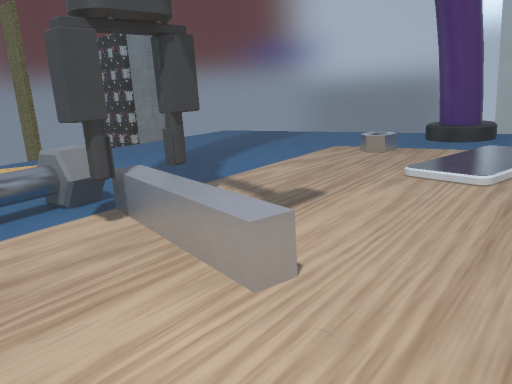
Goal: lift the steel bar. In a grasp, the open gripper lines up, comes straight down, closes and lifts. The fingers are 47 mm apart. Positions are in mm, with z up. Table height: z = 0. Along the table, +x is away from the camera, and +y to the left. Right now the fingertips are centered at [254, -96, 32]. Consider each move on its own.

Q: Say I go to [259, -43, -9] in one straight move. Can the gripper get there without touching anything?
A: No.

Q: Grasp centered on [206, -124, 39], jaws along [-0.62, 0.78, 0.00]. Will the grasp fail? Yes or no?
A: Yes

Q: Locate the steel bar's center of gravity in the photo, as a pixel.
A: [180, 209]
